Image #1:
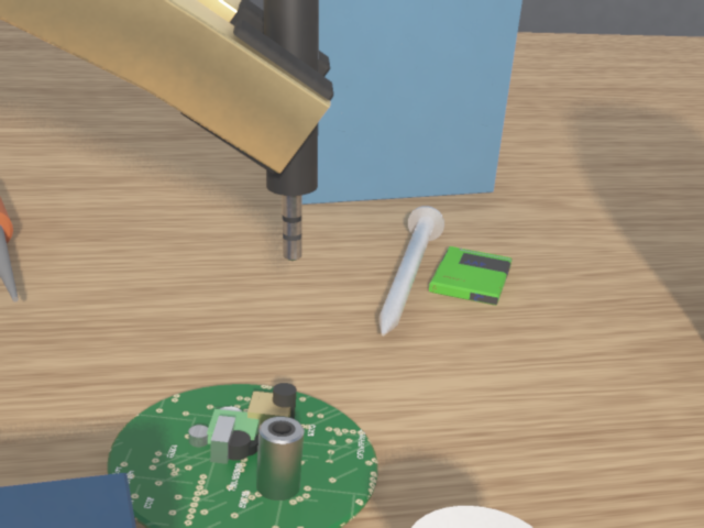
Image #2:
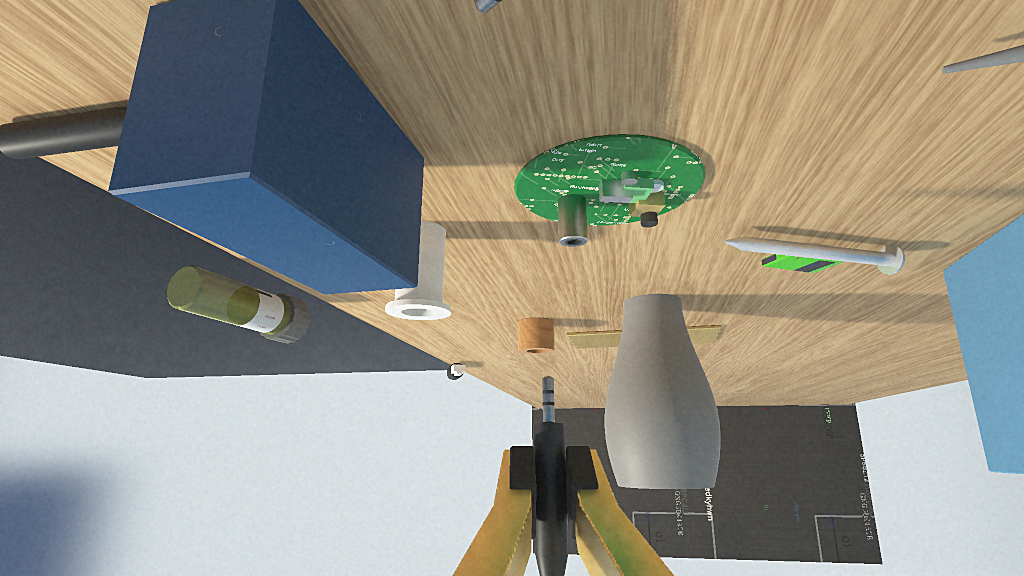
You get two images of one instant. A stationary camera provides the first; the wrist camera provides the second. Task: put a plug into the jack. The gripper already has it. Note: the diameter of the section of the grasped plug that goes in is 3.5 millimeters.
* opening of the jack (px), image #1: (281, 428)
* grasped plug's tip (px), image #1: (292, 258)
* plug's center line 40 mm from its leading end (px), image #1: (291, 39)
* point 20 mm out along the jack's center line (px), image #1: (286, 345)
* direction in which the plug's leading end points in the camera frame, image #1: [-0.02, 0.90, 0.43]
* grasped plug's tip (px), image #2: (547, 376)
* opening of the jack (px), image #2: (573, 242)
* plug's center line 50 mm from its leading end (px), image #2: (551, 558)
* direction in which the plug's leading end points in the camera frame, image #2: [0.00, -0.94, 0.34]
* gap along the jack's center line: 43.8 mm
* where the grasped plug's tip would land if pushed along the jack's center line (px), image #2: (545, 242)
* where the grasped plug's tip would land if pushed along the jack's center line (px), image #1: (280, 454)
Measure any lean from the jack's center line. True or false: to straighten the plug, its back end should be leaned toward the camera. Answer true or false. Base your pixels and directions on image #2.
false
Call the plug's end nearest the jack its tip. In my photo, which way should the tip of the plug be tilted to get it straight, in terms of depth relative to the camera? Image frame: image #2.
Toward the camera
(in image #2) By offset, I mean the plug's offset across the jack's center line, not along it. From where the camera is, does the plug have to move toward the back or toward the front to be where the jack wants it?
back
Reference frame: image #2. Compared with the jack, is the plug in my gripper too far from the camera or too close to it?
It's too close to the camera.
